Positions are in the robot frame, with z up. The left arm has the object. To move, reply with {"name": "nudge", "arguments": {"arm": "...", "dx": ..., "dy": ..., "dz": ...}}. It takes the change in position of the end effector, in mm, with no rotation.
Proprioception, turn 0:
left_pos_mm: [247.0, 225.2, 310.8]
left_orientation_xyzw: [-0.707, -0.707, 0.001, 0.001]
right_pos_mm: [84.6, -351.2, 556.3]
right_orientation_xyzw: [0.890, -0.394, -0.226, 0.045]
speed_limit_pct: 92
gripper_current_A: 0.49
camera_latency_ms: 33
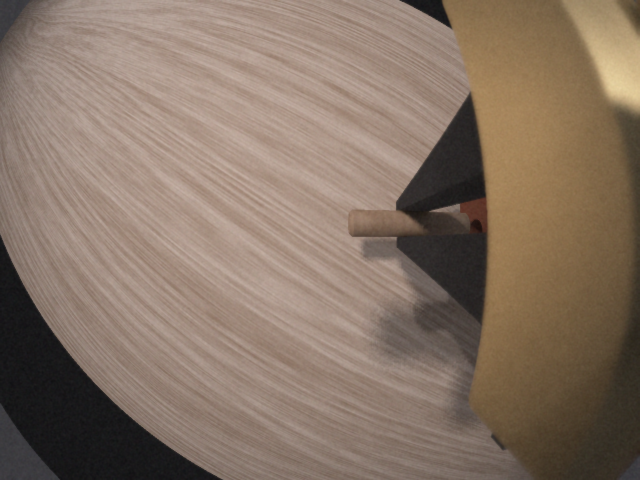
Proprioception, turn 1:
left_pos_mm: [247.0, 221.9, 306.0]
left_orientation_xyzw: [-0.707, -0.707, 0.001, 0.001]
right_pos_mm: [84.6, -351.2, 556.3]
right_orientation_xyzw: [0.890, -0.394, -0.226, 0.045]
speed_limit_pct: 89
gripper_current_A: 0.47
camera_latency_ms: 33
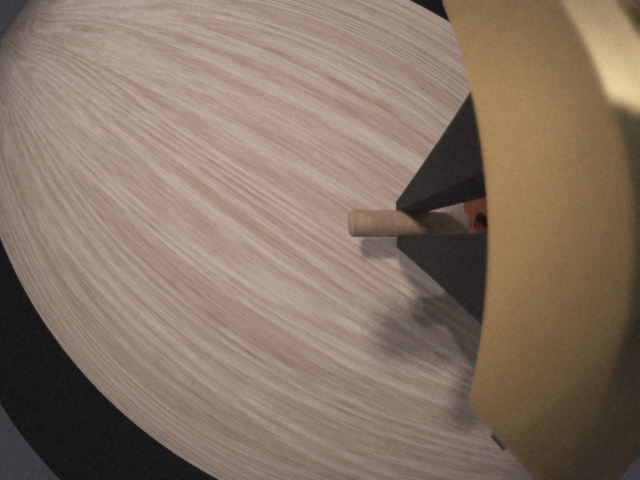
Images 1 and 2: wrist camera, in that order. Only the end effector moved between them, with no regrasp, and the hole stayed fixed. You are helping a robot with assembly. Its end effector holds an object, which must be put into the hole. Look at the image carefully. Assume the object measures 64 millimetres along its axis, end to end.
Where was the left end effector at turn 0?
[247.0, 225.2, 310.8]
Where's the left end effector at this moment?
[247.0, 221.9, 306.0]
